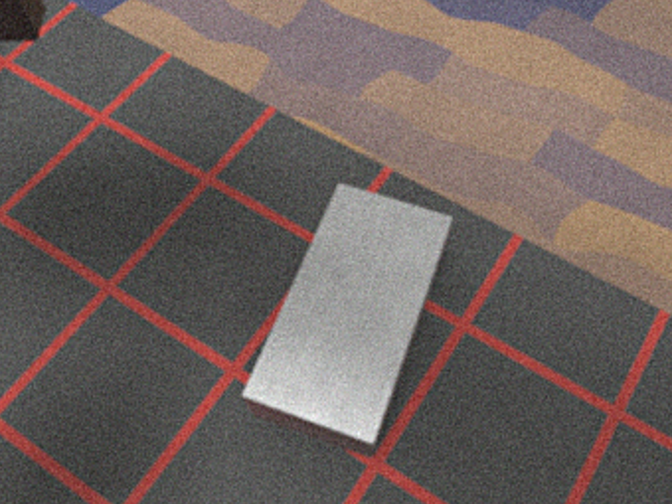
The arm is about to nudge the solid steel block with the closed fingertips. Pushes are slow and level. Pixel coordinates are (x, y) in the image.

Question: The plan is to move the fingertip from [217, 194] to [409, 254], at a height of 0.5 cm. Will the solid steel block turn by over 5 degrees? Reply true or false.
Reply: true
